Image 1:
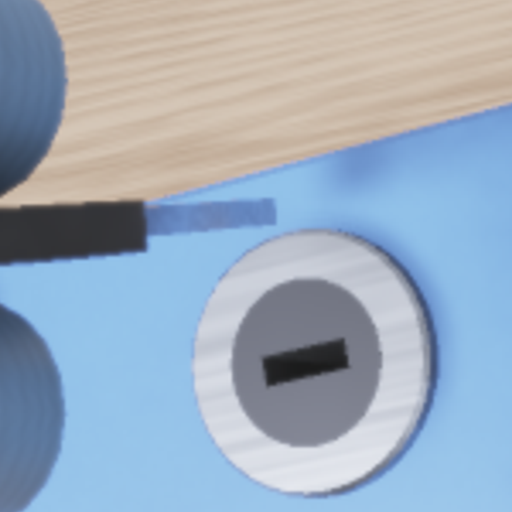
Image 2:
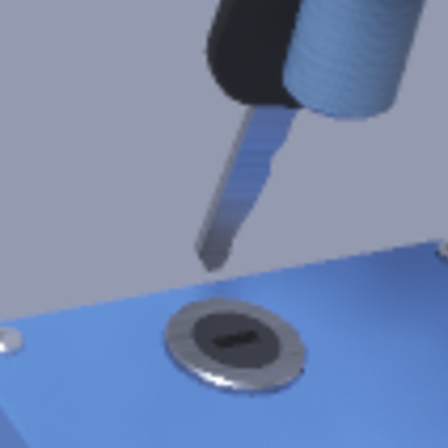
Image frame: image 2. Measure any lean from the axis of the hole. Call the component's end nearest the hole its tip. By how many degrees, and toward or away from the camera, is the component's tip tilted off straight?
7 degrees, away from the camera.
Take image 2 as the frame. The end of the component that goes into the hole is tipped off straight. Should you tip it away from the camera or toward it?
toward
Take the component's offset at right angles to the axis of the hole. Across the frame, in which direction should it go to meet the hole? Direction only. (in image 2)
right
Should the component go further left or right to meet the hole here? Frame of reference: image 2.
right
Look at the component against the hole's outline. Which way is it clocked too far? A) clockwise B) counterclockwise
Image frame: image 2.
A
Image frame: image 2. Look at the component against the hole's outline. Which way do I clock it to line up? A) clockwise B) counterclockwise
B
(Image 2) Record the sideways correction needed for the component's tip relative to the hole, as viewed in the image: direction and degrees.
Right, 6°
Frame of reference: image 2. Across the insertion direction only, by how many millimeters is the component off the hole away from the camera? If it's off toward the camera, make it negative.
+9 mm
